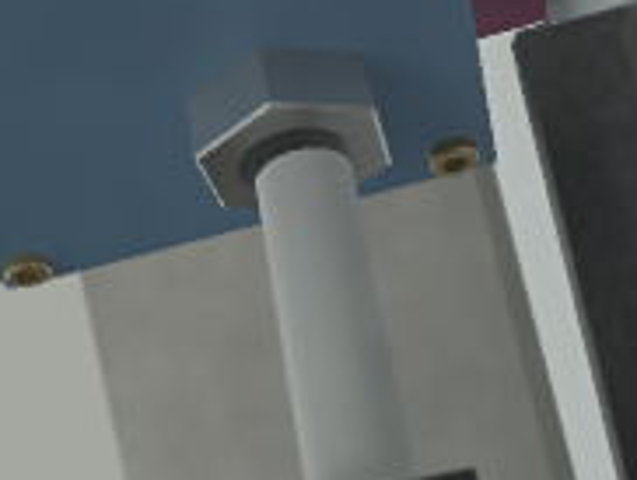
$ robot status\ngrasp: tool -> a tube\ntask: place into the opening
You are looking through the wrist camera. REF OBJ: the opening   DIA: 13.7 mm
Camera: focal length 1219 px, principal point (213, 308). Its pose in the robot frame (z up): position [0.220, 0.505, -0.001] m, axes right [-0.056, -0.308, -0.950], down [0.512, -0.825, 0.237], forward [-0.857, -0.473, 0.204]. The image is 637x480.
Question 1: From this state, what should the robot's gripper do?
It's lined up and straight, so slide it straight in.
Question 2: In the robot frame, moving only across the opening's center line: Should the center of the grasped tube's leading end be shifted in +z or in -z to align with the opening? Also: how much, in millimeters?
+z, 1 mm
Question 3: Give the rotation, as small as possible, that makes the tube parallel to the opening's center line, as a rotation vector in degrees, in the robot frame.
[0, 0, 0]
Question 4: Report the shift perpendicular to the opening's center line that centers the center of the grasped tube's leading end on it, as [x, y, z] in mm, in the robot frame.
[-0.2, -0.3, 0.7]
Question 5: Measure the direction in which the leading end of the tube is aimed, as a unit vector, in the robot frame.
[-0.84, 0.55, 0.00]
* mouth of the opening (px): (295, 162)
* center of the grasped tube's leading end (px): (304, 176)
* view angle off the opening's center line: 57°
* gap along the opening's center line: 2 mm
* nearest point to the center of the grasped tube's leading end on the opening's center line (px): (298, 179)
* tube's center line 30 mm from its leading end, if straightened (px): (348, 415)
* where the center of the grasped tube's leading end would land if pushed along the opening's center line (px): (300, 159)
